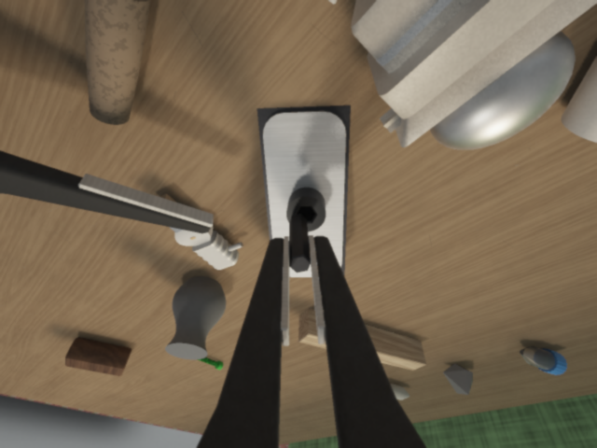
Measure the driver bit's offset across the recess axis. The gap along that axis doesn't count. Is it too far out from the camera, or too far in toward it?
Too far out from the camera, 2.1 mm.

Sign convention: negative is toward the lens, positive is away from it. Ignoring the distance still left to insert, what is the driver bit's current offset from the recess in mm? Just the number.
2.1

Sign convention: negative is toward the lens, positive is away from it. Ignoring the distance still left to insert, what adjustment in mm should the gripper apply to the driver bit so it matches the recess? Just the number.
-2.1

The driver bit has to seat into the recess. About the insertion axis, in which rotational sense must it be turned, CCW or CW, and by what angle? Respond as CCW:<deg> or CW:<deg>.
CW:11

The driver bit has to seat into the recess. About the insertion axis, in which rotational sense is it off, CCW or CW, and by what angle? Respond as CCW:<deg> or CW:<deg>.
CCW:11

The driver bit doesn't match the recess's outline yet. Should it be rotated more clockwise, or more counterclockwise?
It should be rotated more clockwise.

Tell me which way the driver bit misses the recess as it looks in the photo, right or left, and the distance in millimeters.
Left, 3.2 millimeters

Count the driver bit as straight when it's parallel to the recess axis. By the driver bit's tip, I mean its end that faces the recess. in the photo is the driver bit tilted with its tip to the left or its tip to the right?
left

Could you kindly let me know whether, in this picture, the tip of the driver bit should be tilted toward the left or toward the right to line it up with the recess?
The tip should be tilted toward the right.

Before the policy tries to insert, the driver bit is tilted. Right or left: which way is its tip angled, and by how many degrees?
Left, 4 degrees
